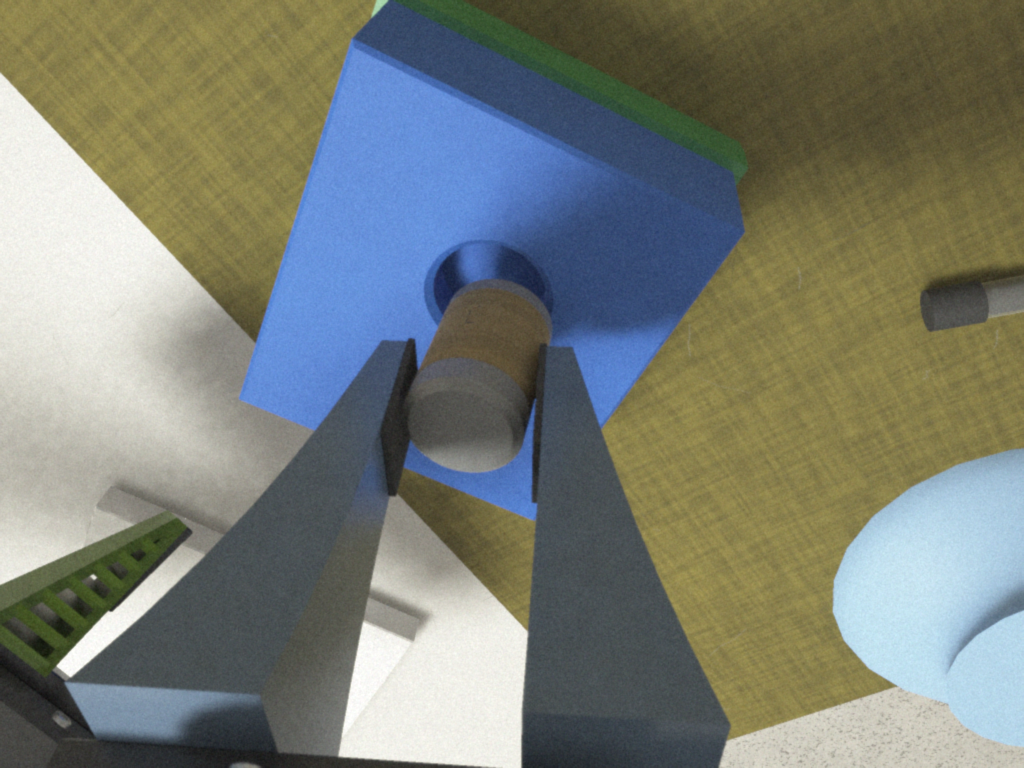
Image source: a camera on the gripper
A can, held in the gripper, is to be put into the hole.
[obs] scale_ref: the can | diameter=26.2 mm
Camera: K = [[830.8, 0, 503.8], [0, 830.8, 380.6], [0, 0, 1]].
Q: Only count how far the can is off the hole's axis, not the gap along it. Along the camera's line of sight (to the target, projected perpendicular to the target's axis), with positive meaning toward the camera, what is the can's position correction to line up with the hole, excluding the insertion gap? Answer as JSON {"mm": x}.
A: {"mm": 3.4}
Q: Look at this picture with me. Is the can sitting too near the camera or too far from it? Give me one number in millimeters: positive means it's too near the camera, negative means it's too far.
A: -3.4 mm
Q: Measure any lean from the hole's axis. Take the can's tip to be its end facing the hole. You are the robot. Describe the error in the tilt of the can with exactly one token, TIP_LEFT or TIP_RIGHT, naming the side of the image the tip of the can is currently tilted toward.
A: TIP_RIGHT
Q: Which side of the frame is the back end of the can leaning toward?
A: Left
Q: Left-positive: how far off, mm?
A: -4.3 mm
